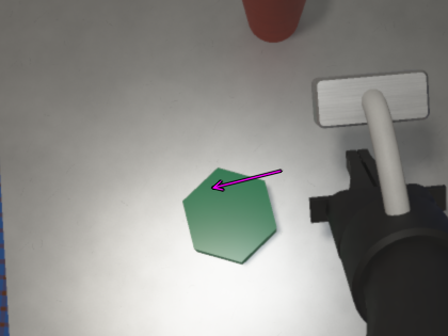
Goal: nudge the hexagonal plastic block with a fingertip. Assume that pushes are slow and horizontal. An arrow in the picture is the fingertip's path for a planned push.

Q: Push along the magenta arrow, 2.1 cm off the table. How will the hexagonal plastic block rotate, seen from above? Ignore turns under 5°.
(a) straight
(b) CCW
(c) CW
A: b
